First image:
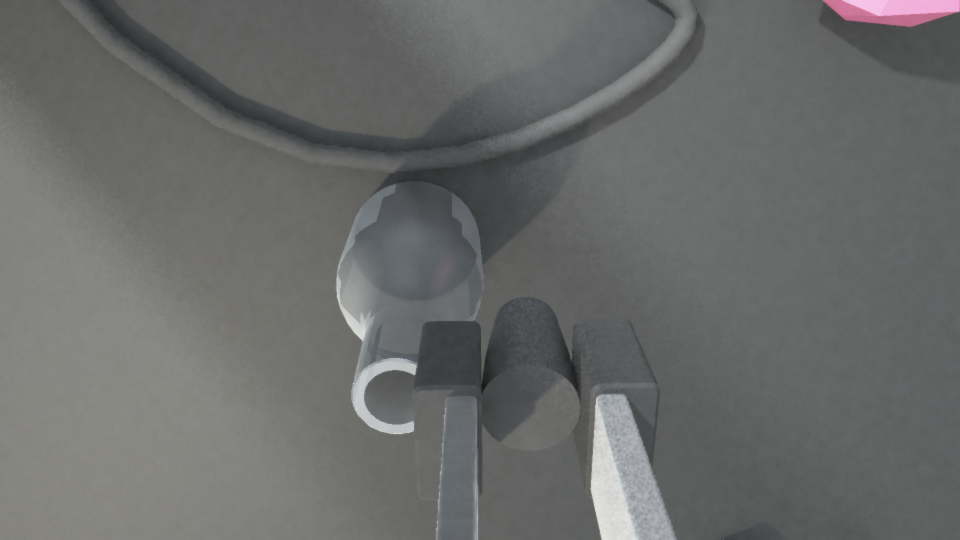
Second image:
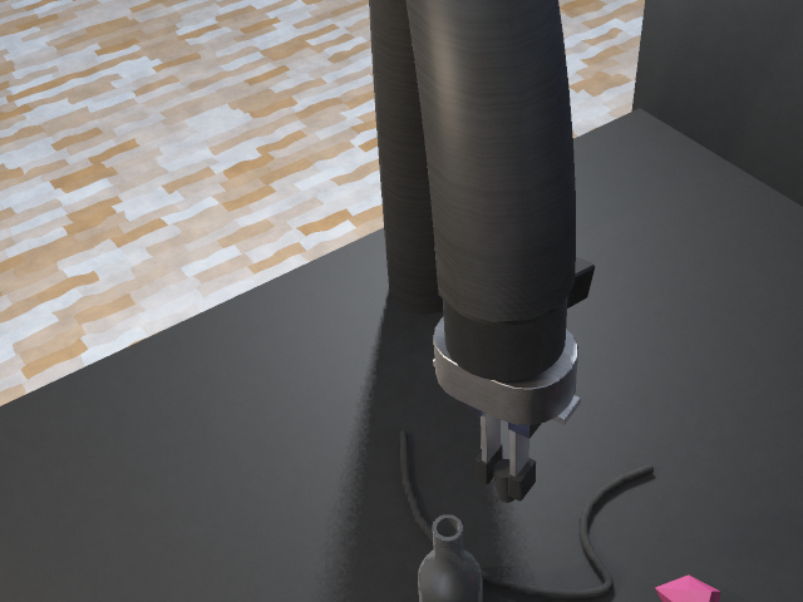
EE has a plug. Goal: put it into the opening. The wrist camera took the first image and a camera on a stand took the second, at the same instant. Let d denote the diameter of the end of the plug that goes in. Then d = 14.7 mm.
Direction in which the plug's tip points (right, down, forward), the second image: [0.11, 0.75, 0.65]
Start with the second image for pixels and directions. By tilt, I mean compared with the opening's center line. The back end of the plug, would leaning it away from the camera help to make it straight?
No
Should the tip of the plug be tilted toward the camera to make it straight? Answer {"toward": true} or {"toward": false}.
{"toward": false}
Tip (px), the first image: (525, 325)
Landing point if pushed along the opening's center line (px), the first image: (516, 277)
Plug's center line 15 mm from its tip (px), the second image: (506, 480)
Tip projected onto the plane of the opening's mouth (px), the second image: (506, 514)
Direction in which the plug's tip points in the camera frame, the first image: [0.04, -0.40, 0.92]
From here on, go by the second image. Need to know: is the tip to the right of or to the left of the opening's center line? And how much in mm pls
39.2 mm right
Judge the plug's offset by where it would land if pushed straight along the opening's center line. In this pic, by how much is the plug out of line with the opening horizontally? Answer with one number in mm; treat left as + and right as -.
-39.2 mm
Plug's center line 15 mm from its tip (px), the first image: (527, 366)
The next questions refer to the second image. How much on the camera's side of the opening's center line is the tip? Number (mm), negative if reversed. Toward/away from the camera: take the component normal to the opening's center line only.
-10.3
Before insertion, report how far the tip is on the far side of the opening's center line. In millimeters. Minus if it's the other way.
10.3
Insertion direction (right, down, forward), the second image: [0.05, 0.73, 0.68]
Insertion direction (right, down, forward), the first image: [-0.04, -0.40, 0.92]
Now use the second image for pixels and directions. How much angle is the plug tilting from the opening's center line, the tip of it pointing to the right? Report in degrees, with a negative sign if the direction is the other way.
4
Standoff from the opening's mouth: 22.2 mm
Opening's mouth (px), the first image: (396, 397)
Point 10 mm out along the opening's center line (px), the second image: (447, 518)
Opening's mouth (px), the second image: (447, 527)
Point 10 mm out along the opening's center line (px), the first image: (392, 423)
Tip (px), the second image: (507, 495)
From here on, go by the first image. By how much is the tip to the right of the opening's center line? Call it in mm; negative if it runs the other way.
27.0
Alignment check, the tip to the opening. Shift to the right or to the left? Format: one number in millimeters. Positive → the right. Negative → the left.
-27.0
